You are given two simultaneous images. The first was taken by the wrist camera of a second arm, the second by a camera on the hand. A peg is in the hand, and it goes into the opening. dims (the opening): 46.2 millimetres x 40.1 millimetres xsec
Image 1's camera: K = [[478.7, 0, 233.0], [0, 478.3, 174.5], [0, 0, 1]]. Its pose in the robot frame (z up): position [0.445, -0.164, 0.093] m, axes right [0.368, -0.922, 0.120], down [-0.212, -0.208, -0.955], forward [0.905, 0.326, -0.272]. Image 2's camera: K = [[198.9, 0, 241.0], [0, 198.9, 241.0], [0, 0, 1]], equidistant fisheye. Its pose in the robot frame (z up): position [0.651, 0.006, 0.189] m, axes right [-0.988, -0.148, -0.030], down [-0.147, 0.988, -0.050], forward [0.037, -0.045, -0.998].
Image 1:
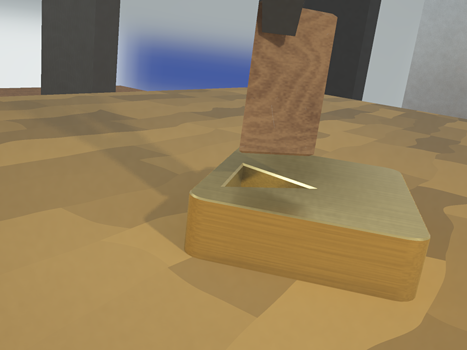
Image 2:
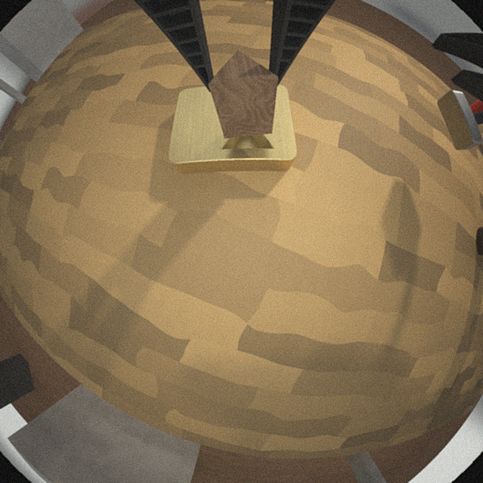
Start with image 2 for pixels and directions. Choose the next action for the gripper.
Swing the peg's back end 3 degrees right, pivoting on its tip. Turn it 5 degrees clockwise, as seen from its back end. Then push it straight in.

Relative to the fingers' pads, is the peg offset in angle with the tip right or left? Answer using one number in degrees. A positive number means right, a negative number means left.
3
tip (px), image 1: [266, 149]
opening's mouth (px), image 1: [260, 178]
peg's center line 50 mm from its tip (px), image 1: [282, 45]
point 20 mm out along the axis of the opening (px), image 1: [265, 139]
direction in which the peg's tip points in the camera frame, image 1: [-0.13, 0.96, 0.23]
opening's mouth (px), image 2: [247, 135]
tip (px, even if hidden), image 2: [246, 125]
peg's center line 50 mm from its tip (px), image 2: [243, 85]
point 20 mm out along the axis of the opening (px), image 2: [246, 123]
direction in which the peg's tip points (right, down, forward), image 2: [0.07, 0.05, 1.00]
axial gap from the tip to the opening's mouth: 0.0150 m
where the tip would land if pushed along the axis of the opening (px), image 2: [247, 135]
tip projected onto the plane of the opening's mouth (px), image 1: [262, 178]
